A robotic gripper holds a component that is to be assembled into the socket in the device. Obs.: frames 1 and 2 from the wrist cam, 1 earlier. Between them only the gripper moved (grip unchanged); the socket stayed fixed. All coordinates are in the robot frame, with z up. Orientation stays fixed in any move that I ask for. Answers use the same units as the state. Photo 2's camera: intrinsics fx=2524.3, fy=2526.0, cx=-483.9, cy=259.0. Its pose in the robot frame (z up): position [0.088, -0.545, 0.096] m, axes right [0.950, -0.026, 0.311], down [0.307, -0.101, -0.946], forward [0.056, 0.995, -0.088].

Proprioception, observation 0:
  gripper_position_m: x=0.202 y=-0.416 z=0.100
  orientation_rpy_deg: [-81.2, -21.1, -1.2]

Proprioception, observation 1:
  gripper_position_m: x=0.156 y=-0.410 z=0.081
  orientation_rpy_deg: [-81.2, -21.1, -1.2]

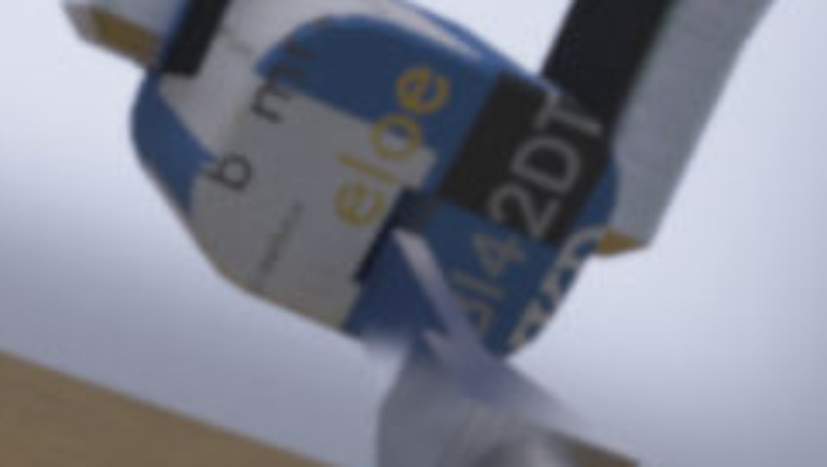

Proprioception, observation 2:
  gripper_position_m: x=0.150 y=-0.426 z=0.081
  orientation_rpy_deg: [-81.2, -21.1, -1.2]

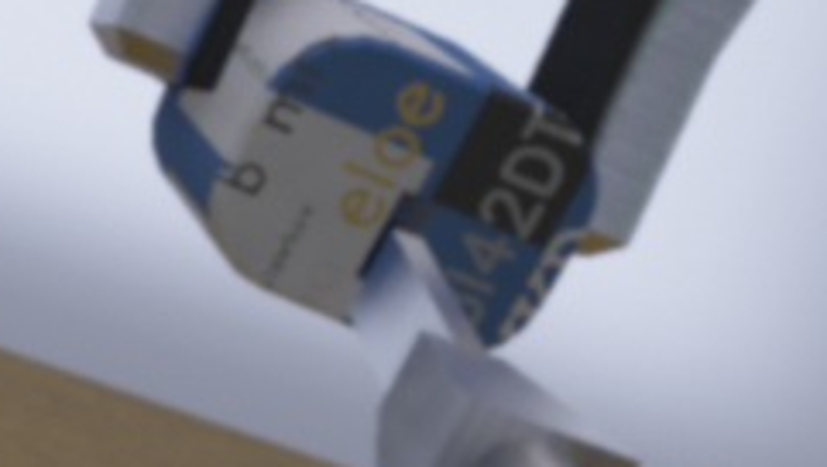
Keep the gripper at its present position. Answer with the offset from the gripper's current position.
x=0.000 y=0.000 z=0.000
